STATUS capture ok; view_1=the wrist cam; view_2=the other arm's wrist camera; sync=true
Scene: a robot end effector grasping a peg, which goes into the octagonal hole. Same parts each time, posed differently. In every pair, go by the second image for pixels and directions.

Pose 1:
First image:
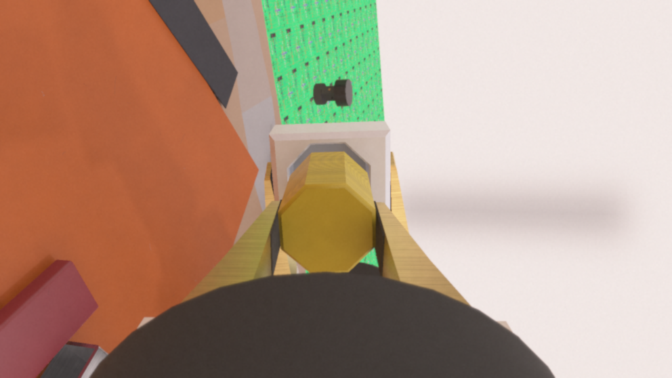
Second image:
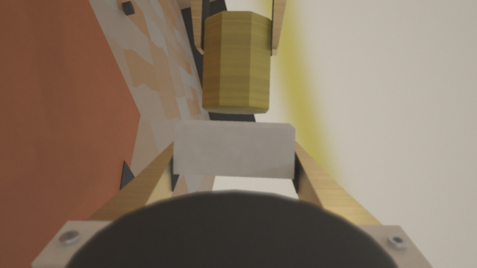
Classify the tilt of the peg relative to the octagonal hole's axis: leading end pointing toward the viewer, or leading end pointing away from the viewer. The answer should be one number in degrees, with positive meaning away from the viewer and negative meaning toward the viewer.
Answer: 0
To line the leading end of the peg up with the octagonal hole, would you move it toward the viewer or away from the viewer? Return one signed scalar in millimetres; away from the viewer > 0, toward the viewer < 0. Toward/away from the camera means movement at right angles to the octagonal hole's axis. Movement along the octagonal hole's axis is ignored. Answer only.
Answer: +0.3
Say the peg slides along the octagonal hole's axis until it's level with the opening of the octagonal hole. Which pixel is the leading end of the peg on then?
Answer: (235, 123)
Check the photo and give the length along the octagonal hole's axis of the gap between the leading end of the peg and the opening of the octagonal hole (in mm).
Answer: 5.8

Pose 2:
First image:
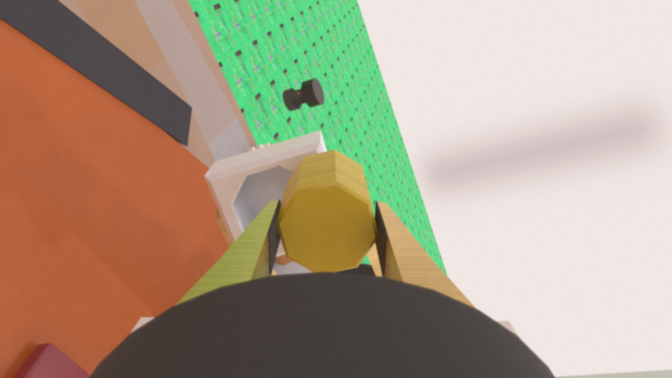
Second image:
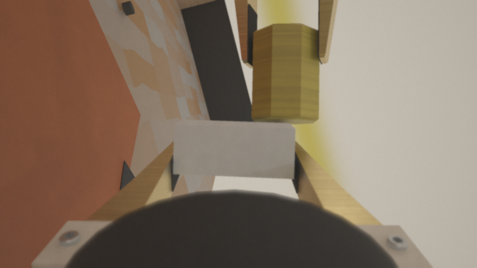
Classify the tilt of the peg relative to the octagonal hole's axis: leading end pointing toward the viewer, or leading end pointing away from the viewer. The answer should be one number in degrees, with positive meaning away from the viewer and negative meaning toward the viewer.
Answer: -2
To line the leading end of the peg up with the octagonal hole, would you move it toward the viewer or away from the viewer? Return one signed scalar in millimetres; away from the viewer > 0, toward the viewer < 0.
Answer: -3.0
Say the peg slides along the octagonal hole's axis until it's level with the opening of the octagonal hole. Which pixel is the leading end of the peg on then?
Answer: (284, 125)
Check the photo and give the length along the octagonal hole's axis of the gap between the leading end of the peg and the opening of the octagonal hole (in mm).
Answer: 1.8

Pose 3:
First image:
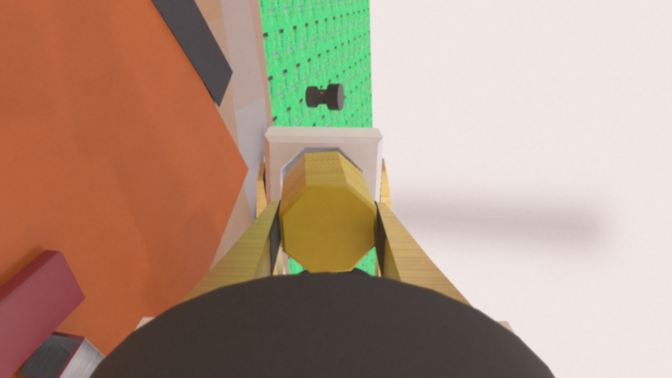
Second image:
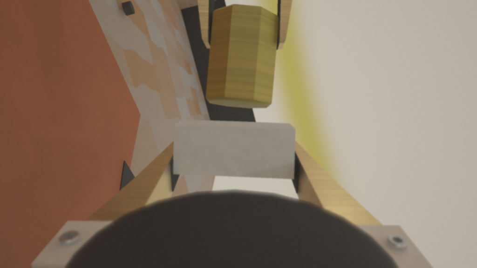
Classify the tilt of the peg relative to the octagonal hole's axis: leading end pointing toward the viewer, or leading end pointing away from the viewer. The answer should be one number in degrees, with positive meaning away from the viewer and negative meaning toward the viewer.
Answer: 0
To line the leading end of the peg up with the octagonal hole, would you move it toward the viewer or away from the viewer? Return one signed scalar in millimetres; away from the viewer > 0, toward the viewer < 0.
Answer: -2.0
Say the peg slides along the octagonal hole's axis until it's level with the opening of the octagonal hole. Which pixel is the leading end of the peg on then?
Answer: (237, 123)
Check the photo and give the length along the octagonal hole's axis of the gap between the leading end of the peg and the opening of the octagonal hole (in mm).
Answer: 9.6
